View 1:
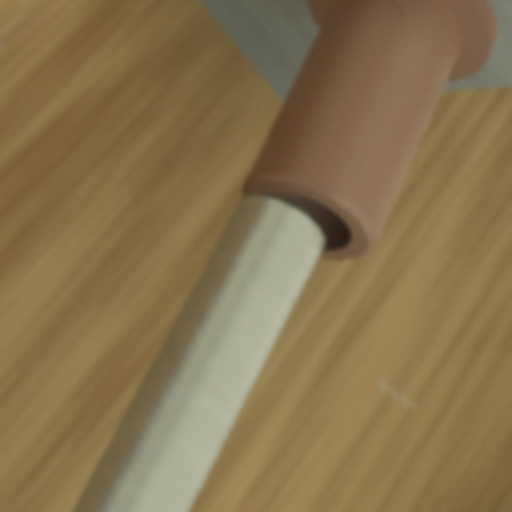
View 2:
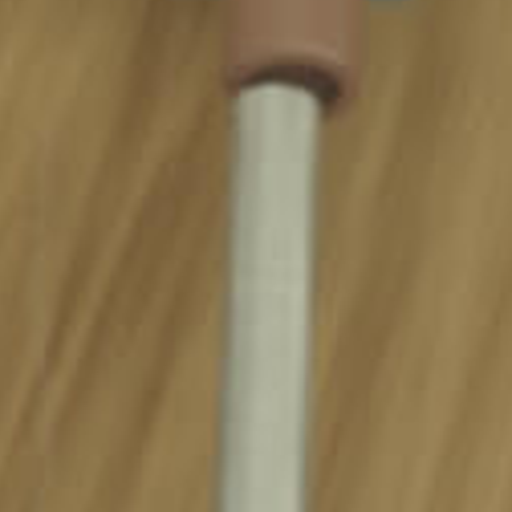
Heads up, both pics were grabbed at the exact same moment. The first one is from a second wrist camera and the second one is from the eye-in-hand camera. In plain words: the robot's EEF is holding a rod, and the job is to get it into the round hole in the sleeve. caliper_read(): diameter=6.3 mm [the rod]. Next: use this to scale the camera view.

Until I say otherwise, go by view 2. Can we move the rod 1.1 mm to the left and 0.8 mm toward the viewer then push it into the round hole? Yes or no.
No. That move goes the wrong way. Swing the rod's back end 3° toward the viewer, pivoting on its tip. Move the rod 1.1 mm to the right and 0.8 mm toward the viewer. Then slide it straight in.
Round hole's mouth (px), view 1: x=305, y=221
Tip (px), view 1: x=286, y=214
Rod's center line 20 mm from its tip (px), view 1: x=156, y=461
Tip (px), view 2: x=276, y=98
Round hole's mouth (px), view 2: x=293, y=89
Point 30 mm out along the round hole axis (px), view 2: x=283, y=487
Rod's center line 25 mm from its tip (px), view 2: x=263, y=433
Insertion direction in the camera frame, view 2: [0.01, -0.91, 0.42]
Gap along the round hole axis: 0.3 mm
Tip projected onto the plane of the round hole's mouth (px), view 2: x=276, y=95
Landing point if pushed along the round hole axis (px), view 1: x=287, y=211
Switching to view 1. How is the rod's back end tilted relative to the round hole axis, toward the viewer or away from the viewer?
Away
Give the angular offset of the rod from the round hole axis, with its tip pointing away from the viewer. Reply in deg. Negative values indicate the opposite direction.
-2
